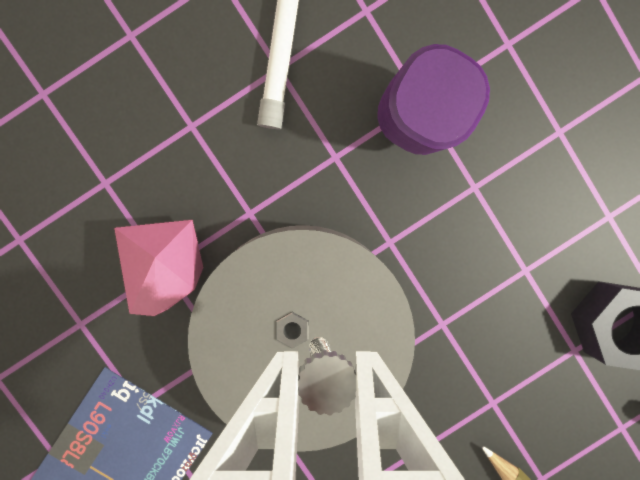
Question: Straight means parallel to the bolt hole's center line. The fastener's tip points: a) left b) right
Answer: a
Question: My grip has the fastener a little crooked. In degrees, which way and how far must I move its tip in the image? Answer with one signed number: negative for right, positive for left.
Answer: -2.4°
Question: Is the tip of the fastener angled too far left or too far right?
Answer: Too far left
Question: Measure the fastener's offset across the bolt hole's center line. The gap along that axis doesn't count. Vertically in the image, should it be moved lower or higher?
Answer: Lower
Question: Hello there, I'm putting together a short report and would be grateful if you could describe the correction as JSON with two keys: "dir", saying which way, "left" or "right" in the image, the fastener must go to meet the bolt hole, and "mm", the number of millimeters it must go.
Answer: {"dir": "left", "mm": 9.2}
